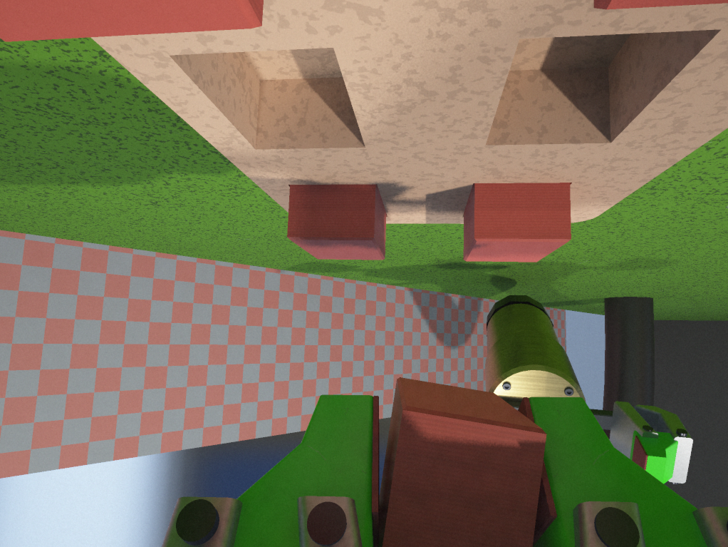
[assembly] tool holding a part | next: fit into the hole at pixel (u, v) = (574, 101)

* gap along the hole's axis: 0.040 m
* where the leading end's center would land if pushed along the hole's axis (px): (460, 151)

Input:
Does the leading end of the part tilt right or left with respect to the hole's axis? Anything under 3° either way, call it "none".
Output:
right

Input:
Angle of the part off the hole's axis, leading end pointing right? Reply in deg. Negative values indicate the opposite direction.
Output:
8
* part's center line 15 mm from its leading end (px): (443, 497)

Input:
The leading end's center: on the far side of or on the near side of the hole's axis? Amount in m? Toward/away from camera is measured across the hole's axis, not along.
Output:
0.014 m to the far side

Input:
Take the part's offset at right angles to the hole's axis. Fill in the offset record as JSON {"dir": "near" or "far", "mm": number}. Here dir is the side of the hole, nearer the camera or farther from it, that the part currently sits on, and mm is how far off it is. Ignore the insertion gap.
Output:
{"dir": "far", "mm": 14}

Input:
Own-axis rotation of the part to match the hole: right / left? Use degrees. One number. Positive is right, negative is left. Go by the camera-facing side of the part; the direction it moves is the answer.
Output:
-5

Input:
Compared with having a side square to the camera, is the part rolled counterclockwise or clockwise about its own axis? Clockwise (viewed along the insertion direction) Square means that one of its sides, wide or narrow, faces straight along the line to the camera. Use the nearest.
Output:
clockwise
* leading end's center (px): (457, 398)

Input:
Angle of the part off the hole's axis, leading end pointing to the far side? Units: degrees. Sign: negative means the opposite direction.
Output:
-1
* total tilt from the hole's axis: 8°
